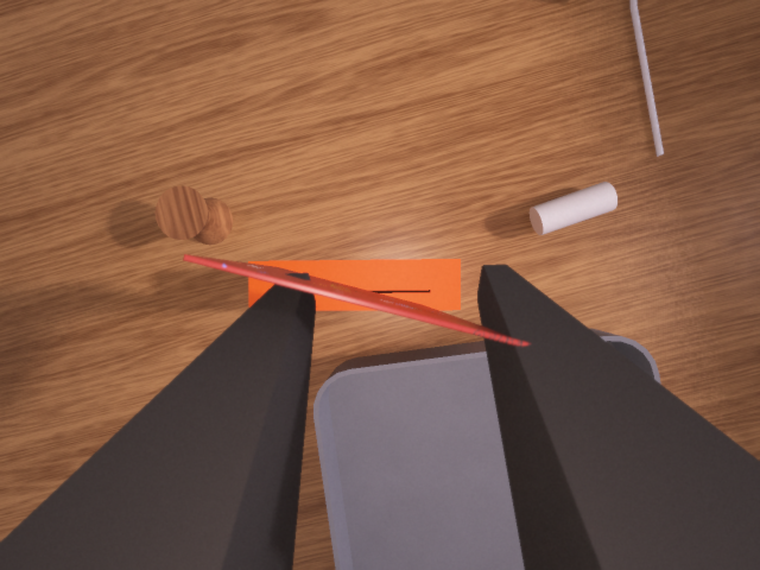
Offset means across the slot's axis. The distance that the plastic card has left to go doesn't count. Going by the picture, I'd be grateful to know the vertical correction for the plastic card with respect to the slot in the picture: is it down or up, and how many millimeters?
Down, 2.7 mm
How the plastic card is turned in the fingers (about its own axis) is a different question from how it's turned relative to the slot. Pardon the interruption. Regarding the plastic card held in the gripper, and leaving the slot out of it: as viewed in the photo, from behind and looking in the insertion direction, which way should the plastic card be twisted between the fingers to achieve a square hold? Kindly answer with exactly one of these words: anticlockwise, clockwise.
anticlockwise
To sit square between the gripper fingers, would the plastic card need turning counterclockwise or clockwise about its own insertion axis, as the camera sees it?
Counterclockwise
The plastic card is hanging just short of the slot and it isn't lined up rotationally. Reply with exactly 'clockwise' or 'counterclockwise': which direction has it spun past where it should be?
clockwise
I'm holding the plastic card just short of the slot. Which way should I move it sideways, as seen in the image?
Right.
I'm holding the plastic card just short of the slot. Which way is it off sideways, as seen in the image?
Left.
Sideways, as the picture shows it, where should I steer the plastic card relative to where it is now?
Further right
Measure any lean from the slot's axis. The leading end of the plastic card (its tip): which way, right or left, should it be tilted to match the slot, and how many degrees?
Right, 8.9°
